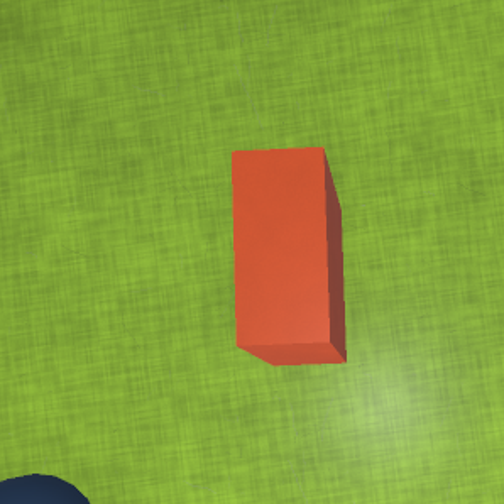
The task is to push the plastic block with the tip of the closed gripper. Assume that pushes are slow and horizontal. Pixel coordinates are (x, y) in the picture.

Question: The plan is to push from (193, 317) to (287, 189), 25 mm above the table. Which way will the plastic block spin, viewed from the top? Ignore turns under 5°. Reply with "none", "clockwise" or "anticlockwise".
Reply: clockwise
